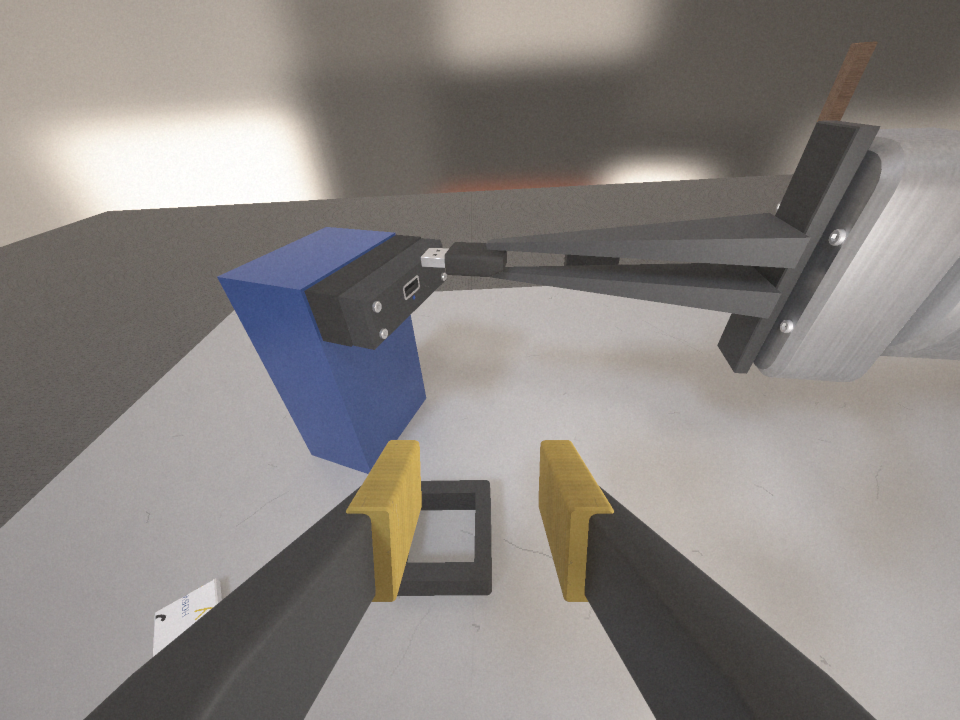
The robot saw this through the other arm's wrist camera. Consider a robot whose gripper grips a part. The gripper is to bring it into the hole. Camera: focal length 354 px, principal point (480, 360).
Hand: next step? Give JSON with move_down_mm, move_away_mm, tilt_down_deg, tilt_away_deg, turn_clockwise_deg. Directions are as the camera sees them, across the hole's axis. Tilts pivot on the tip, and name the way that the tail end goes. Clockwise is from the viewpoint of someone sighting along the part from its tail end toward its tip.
{"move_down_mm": 14.6, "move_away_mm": 1.8, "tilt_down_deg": 4, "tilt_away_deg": -7, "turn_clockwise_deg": 0}
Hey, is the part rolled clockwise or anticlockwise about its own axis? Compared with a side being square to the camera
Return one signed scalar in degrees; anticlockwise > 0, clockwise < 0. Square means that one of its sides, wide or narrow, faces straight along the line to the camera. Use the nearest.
22
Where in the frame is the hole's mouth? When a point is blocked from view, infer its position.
(411, 287)
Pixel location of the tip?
(425, 257)
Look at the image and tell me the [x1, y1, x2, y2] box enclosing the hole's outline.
[404, 277, 418, 298]
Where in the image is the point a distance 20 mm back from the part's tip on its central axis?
(467, 258)
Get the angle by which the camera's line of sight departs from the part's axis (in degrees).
69
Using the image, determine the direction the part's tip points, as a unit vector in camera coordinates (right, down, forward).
[-0.97, -0.10, 0.20]
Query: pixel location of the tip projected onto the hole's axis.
(424, 289)
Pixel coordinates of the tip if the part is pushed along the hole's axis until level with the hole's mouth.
(412, 255)
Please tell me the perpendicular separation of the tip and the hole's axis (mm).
14.7
